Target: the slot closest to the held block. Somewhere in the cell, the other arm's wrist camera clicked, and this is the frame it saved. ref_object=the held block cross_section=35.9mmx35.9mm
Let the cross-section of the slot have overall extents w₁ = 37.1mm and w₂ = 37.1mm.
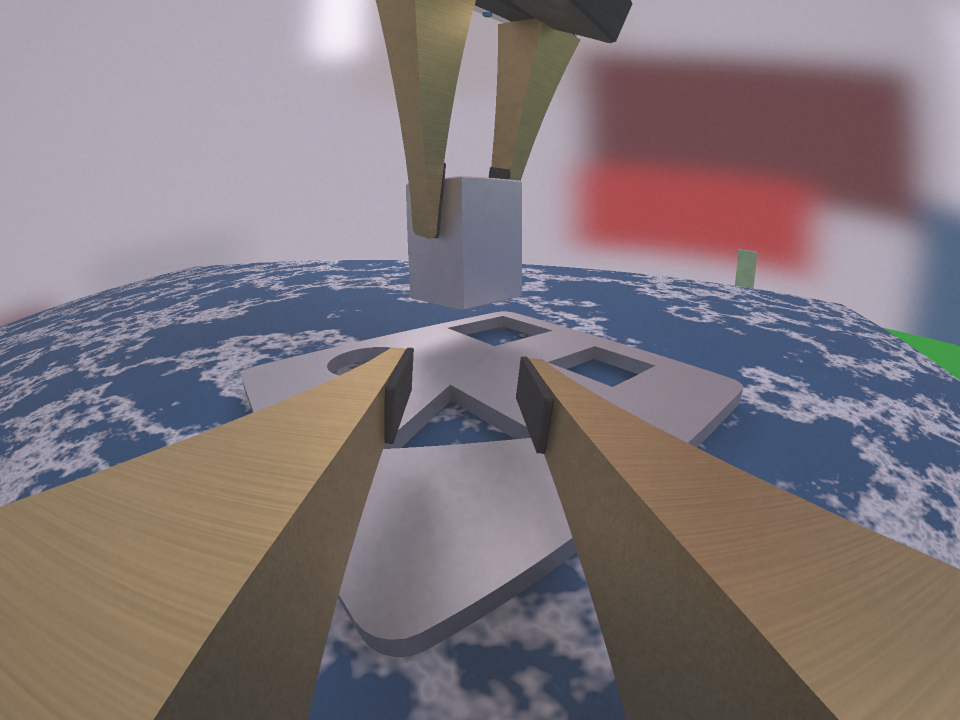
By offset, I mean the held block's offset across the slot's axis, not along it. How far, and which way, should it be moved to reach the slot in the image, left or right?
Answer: 15.6 mm right
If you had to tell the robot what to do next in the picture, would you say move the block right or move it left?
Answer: I'd say move it right.
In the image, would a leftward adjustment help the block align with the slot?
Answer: No
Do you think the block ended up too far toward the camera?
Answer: Yes
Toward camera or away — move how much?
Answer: 9.4 mm away from the camera.
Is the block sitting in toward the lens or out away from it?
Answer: in
